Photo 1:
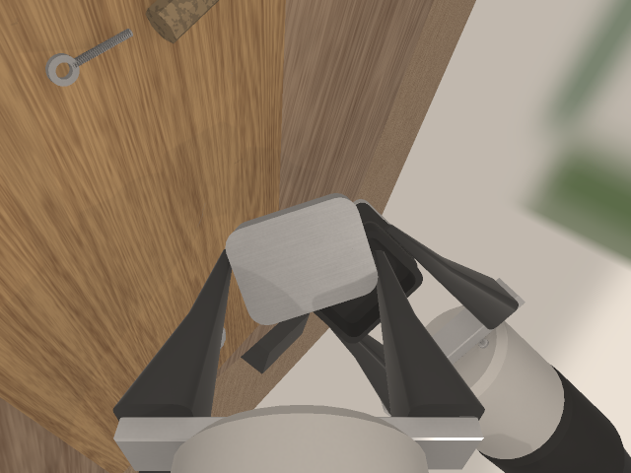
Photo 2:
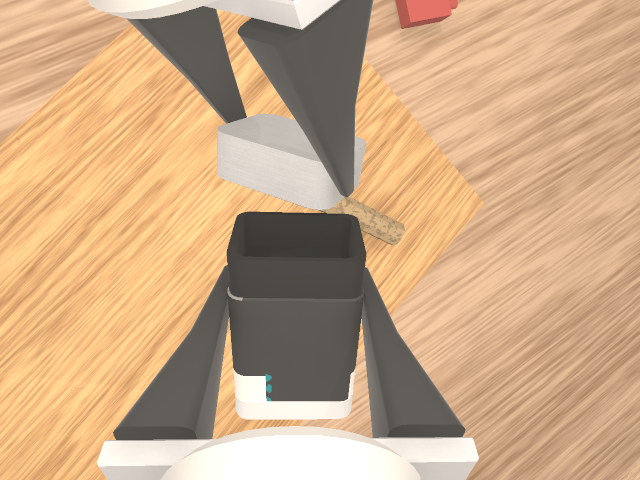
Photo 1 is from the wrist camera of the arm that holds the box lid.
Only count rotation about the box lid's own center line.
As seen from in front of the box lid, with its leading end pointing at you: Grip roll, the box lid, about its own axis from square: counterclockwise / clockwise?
Clockwise

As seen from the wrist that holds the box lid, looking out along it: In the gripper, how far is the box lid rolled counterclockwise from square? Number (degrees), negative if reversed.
19

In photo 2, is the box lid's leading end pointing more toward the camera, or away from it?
Away

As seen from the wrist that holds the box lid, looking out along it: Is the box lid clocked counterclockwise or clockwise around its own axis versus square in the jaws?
Counterclockwise

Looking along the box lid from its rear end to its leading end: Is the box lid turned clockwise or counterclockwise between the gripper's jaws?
Counterclockwise
